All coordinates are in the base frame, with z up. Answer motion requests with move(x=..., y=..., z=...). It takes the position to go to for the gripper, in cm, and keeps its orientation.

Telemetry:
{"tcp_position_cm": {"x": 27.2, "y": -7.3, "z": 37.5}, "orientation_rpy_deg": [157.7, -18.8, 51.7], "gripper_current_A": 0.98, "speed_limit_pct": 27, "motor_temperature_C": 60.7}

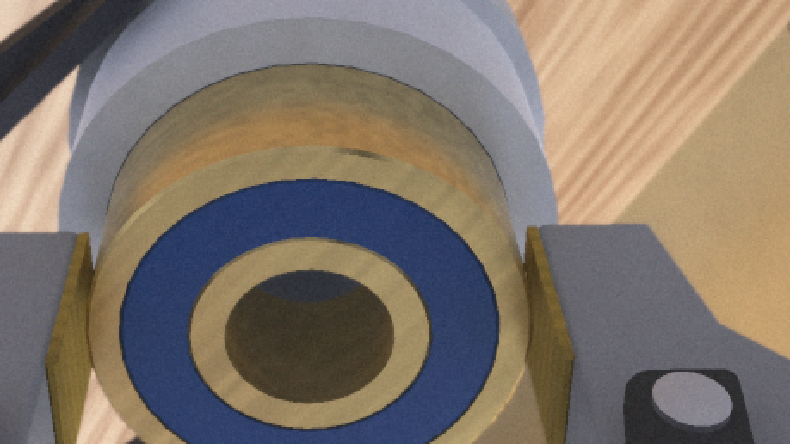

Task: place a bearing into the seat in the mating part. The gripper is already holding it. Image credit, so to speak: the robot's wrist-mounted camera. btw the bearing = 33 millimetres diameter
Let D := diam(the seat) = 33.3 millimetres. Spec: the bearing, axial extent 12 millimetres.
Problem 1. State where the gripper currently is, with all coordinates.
{"x": 27.2, "y": -7.3, "z": 37.5}
